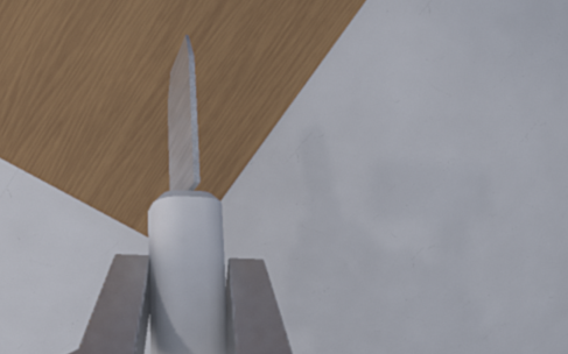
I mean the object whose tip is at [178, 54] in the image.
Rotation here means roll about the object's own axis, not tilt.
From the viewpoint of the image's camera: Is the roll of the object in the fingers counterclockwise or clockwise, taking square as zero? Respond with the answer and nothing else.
Clockwise
